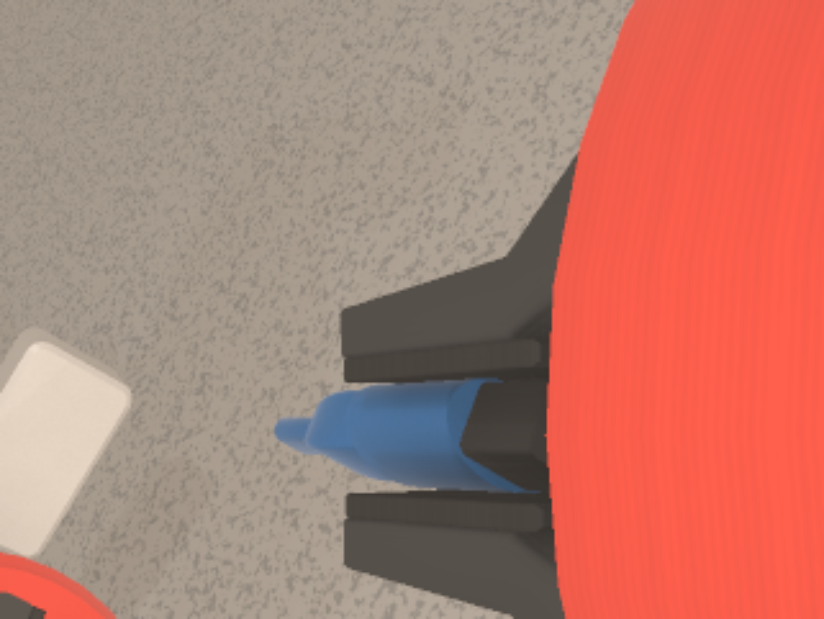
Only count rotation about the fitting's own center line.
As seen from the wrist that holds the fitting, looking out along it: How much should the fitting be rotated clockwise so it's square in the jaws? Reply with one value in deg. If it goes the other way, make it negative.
-25

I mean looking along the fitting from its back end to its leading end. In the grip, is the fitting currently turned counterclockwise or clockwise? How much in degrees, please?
clockwise, 25 degrees

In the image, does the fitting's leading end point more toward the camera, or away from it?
away
